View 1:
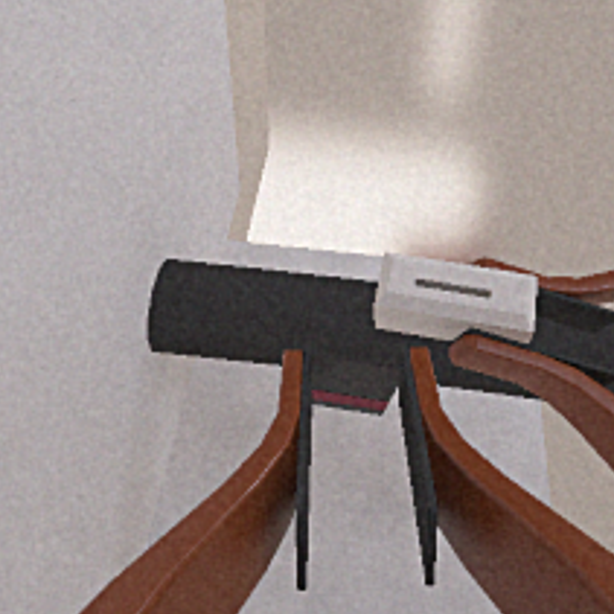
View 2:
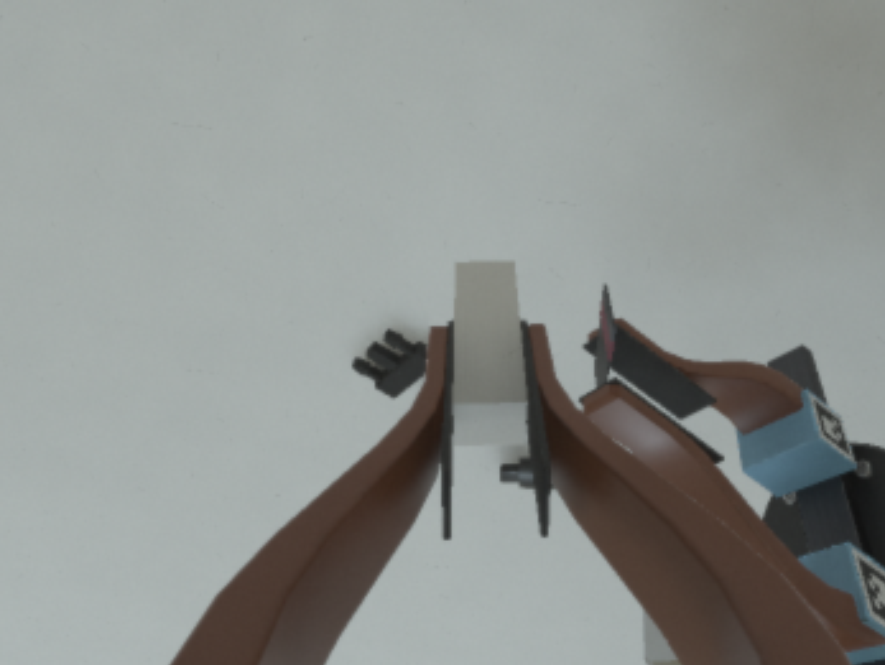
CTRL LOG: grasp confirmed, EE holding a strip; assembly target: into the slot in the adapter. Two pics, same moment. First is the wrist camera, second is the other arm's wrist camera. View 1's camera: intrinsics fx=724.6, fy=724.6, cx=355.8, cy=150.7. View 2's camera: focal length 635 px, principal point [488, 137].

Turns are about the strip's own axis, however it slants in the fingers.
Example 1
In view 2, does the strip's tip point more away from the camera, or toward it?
Toward
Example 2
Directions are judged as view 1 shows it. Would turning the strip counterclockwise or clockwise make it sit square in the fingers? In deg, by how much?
Counterclockwise, 9 degrees
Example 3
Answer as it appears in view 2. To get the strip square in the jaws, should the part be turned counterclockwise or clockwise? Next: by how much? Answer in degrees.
Clockwise, 9 degrees
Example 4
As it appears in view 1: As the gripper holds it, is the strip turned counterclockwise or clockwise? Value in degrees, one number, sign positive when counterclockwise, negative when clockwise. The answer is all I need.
-9
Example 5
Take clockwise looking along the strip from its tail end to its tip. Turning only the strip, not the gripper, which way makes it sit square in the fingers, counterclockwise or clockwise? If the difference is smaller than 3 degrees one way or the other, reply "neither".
Counterclockwise
